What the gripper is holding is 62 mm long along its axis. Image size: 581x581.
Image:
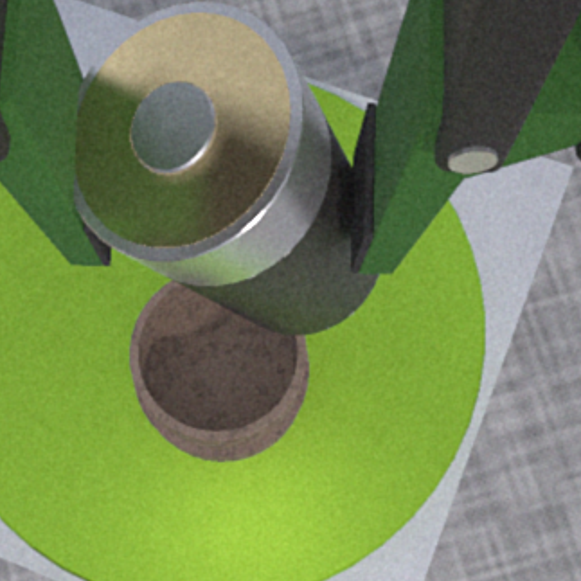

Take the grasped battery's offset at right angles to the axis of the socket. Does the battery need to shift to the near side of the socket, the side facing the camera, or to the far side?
near

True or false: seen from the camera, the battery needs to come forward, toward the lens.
True

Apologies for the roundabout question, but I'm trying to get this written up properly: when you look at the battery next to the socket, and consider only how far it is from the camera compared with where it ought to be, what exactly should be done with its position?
Move it closer to the camera

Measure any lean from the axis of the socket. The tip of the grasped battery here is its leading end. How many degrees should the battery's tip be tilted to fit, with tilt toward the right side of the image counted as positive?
-19°

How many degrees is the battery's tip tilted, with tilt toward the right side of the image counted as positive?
19°

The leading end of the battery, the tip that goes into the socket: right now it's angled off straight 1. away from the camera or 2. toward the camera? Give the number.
1

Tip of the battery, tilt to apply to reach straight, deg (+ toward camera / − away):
5°

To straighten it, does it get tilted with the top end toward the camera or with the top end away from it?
Top away

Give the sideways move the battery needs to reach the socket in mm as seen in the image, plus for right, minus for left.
-17 mm
